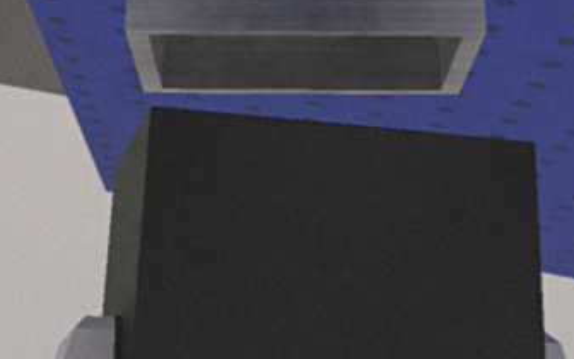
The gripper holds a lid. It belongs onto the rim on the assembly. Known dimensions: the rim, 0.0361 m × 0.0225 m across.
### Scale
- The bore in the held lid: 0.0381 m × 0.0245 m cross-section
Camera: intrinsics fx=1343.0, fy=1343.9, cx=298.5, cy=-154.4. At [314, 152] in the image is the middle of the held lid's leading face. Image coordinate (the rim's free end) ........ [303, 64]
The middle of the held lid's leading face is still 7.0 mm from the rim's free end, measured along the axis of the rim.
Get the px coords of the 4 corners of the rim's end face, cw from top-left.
[125, 29], [486, 32], [458, 94], [144, 92]
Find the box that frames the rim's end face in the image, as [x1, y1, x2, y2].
[125, 29, 486, 94]
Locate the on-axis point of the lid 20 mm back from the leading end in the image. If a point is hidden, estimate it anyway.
[310, 341]
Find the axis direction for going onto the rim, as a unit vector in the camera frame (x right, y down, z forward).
[0.00, -0.90, 0.44]
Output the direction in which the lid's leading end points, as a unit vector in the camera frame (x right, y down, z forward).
[0.03, -0.90, 0.44]
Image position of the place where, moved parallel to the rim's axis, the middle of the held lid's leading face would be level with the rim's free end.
[314, 92]
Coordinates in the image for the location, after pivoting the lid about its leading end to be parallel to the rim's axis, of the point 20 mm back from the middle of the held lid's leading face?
[315, 341]
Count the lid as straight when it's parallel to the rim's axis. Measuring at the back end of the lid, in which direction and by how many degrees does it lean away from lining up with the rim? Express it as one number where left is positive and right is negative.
+1.6°
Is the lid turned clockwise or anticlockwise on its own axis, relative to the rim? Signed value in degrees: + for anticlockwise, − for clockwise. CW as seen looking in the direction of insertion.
-13.3
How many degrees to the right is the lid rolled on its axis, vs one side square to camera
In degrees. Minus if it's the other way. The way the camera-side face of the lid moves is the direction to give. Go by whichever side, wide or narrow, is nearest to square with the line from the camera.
14.6
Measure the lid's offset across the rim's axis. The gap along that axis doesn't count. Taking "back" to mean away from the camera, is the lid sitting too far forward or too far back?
too far back
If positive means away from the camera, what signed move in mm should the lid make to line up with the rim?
-11 mm
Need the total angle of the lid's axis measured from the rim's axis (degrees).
1.6 deg
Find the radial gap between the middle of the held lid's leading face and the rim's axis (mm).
11 mm
